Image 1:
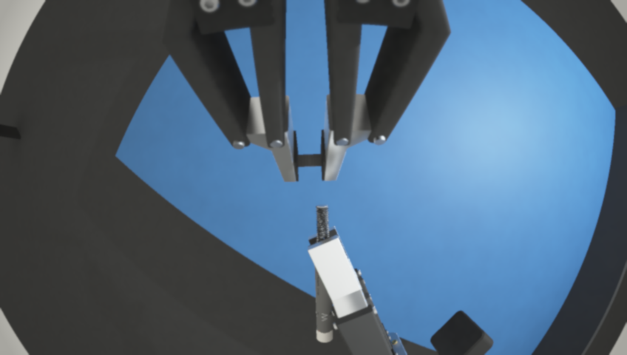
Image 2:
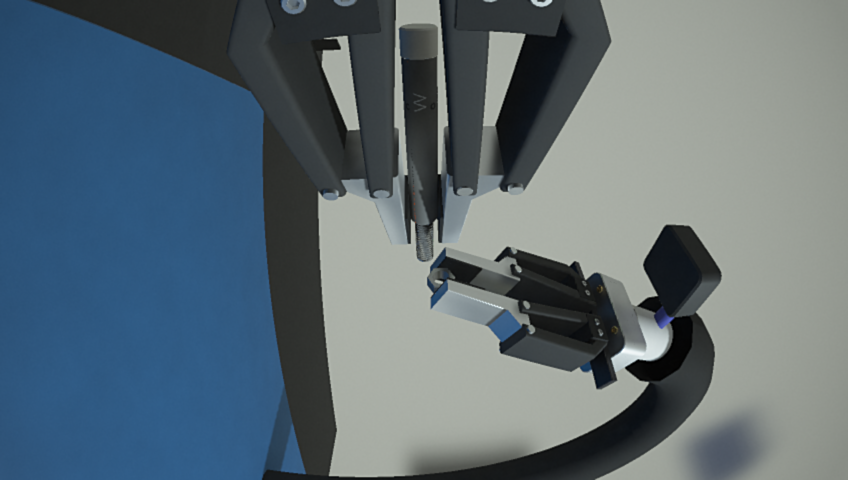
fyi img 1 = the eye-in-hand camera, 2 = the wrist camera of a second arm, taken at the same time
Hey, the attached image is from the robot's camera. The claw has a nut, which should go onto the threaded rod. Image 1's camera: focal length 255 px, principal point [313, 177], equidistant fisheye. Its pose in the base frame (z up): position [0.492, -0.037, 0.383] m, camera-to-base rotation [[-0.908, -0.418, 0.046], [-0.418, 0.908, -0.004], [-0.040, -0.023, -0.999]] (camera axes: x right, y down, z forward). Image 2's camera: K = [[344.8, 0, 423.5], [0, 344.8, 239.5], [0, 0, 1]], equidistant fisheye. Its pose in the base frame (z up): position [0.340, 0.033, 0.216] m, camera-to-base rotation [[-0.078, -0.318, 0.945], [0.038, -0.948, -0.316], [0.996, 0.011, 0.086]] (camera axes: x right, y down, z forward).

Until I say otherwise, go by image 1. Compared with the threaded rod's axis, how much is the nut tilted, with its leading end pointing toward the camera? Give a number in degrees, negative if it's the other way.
0
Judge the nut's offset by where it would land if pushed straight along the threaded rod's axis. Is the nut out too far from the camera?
No
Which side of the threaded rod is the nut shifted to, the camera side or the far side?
The camera side, 8 mm.
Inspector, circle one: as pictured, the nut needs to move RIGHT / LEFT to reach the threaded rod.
Right
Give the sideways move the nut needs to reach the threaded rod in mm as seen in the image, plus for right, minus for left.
+6 mm
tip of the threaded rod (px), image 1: [322, 205]
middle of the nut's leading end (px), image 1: [309, 166]
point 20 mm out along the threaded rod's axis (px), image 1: [321, 172]
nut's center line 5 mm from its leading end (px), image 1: [309, 157]
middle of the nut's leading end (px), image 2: [441, 277]
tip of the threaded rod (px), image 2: [425, 256]
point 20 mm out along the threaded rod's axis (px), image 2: [425, 283]
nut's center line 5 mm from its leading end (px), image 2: [440, 282]
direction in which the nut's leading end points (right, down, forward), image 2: [-0.02, -0.71, -0.71]
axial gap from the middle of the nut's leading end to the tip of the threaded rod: 2.4 cm
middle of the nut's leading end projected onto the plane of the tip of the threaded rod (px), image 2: [441, 245]
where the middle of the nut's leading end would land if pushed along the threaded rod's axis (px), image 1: [311, 208]
